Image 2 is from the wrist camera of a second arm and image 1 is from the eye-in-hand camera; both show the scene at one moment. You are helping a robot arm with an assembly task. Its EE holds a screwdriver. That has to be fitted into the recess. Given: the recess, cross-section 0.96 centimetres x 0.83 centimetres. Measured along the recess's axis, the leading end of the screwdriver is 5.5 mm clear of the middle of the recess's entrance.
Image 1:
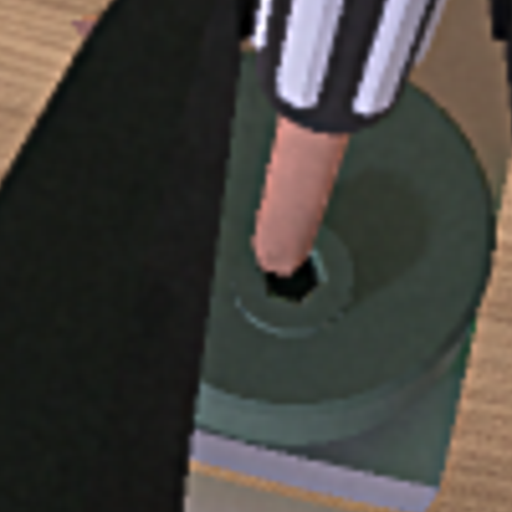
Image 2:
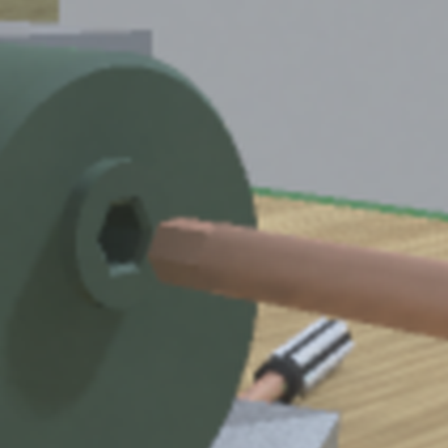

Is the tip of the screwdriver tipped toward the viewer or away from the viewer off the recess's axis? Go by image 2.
Away
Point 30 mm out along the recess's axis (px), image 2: (306, 264)
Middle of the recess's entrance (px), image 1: (292, 273)
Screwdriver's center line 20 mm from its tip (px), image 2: (280, 270)
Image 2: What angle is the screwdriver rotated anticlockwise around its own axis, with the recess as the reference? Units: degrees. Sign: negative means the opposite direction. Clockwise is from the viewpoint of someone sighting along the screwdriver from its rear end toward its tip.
3
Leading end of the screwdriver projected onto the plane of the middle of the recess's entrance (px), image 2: (137, 244)
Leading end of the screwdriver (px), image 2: (168, 249)
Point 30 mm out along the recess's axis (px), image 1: (295, 208)
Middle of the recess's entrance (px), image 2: (125, 235)
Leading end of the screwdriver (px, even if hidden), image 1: (280, 250)
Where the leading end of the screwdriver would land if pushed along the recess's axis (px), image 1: (280, 261)
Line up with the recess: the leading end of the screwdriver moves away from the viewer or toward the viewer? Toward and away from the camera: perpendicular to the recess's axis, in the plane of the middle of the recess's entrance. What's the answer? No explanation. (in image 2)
Toward
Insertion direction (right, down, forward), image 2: [-0.80, -0.20, 0.56]
